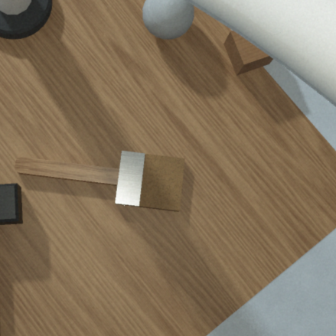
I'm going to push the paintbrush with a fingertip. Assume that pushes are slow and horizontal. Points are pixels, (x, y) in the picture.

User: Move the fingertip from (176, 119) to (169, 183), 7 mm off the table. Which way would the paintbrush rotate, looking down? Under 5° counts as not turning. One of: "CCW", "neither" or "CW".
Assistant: CW
